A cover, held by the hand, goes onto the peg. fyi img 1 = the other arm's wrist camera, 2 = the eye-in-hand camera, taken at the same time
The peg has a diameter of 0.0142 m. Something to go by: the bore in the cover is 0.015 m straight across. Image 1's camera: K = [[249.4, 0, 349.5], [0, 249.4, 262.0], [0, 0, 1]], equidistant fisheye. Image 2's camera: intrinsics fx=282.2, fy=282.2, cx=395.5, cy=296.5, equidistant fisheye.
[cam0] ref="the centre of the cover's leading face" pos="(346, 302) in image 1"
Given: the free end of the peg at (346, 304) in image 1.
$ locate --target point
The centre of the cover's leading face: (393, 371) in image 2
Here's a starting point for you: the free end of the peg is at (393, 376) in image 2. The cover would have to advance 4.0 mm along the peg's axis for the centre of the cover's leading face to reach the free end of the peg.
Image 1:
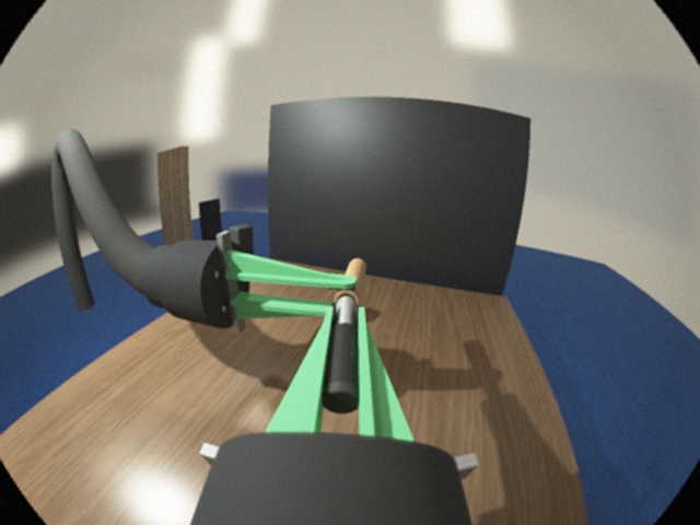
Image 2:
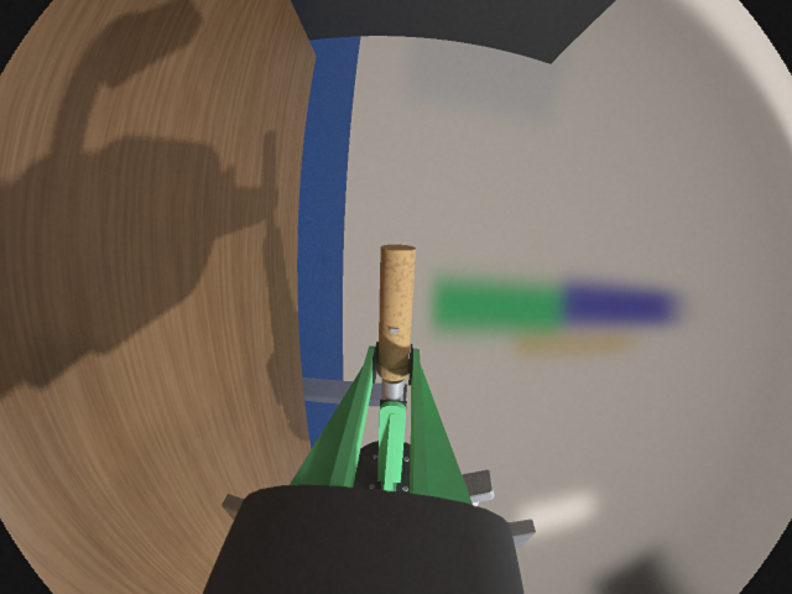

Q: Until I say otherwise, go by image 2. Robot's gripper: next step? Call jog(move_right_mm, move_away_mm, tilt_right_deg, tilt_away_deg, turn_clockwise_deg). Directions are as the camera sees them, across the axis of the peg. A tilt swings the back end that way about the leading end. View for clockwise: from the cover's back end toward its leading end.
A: jog(0.2, 0.1, 0, -7, 0)
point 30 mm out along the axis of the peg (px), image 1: (347, 287)
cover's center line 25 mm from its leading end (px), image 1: (351, 288)
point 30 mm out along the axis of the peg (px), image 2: (395, 338)
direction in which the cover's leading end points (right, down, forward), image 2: [-0.04, 0.94, 0.35]
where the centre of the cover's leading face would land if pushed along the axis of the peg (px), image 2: (392, 376)
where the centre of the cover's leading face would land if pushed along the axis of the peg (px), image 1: (346, 304)

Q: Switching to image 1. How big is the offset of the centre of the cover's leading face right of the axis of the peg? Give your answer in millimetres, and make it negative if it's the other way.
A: -0.1
